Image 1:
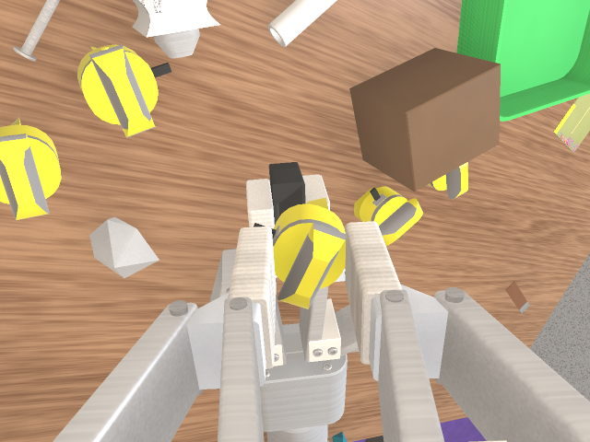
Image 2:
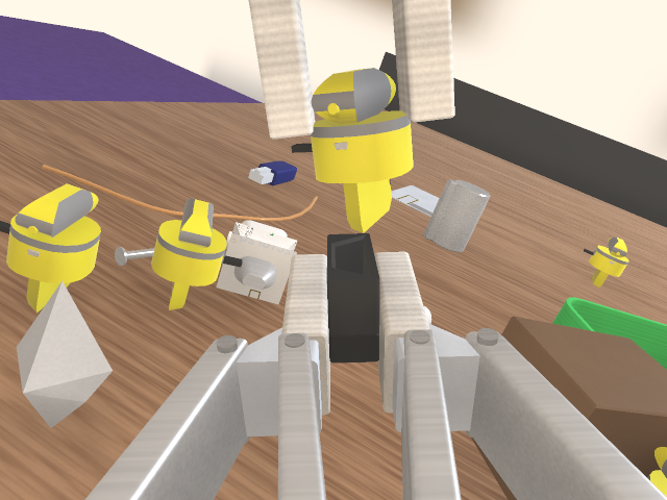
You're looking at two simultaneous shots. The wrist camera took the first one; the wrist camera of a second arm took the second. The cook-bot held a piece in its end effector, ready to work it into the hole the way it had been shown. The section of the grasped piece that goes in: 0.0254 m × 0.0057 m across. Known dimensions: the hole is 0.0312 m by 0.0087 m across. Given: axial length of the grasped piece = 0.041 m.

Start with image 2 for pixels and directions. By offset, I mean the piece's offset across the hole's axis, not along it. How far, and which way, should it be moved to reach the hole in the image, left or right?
5.4 mm left
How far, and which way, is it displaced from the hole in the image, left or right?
5.4 mm right
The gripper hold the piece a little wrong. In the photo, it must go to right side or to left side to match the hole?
Left side
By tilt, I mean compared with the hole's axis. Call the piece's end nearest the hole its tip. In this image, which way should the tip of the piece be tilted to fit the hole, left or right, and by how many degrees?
Left, 5 degrees
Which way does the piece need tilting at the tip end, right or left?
Left
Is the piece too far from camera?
Yes
